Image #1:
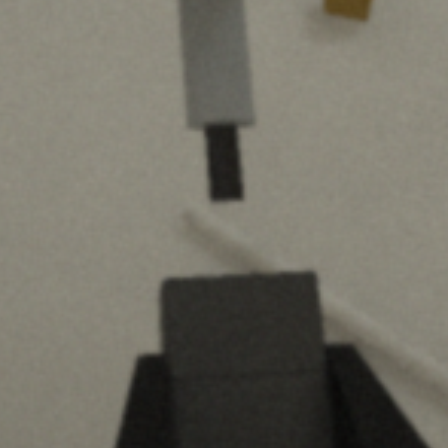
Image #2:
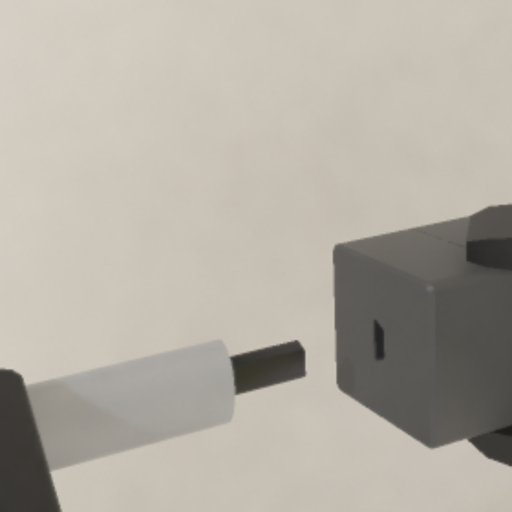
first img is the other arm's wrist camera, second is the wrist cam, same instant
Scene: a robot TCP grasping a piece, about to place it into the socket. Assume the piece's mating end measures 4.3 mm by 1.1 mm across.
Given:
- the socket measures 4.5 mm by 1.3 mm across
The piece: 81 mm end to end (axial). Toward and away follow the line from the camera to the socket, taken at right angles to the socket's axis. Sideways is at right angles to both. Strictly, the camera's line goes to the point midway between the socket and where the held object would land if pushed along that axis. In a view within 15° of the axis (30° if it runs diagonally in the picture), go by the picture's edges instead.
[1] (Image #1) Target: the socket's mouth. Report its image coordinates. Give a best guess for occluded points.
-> [233, 283]
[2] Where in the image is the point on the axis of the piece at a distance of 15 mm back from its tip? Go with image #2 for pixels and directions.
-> [173, 394]
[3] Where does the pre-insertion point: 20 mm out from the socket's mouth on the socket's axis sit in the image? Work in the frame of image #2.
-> [214, 383]
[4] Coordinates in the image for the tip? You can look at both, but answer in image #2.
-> [302, 361]
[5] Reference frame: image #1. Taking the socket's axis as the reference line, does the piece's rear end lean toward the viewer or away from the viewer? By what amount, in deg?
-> 0°
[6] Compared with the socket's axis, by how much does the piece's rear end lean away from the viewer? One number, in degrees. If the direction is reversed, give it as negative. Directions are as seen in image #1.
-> 0
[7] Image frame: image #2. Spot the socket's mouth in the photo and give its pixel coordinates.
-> [378, 341]
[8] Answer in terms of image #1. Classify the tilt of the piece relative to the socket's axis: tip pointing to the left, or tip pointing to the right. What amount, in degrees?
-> 0°
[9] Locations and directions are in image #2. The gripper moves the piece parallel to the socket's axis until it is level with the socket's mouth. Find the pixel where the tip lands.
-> [378, 341]
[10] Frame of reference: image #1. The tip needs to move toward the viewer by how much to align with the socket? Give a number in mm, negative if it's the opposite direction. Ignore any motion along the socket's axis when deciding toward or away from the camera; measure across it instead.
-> 0
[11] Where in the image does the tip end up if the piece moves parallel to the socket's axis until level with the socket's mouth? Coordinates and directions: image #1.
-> [234, 283]
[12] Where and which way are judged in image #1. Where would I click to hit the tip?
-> [227, 200]
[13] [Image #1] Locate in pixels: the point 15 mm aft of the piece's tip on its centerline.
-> [217, 82]
